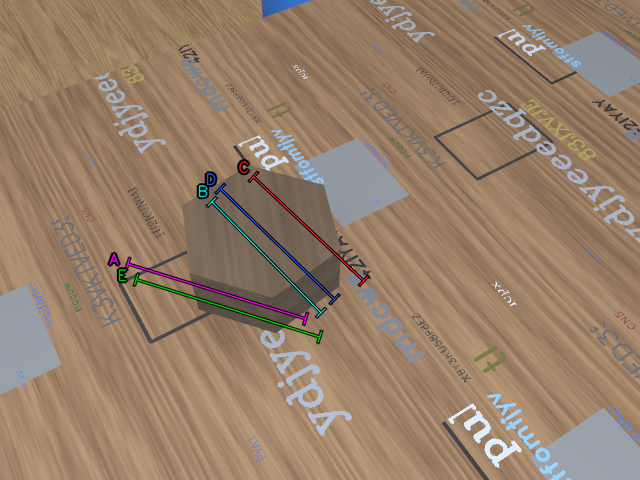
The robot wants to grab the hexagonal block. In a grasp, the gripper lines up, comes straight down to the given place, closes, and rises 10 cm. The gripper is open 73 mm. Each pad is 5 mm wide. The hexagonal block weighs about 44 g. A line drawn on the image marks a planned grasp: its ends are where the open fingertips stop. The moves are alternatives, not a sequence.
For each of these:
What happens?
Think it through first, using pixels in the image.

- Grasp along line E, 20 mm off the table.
Open fingertips: [136, 279] and [319, 336]
Way in: clear.
Between the pads: nothing. They close 4 mm to the side of it.
Answer: The fingers miss it, and close on air.

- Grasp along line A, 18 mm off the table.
Open fingertips: [127, 263] and [305, 318]
Way in: clear.
The fingers overlap it by 8 mm from their tips.
They only catch its edge, so the first finger pushes it aside.
Answer: A finger catches its edge, and pushes it aside.

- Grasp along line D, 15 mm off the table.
Open fingertips: [220, 188] and [334, 299]
Way in: clear.
The fingers overlap it by 11 mm from their tips.
Width at the pads: 57 mm
Once gripped, the pads press on it head-on.
Weight: about 44 g
Center of mass: [261, 246], 5 mm horizontally from the middle of where it's gripped
The pads can hold that.
Answer: It's held firmly, and lifts cleanly.

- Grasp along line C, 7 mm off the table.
Open fingertips: [253, 176] and [363, 280]
Way in: clear.
The fingers overlap it by 19 mm from their tips.
They meet a corner or a slope.
That's too steep for friction to hold.
Answer: It slips out as the fingers close.
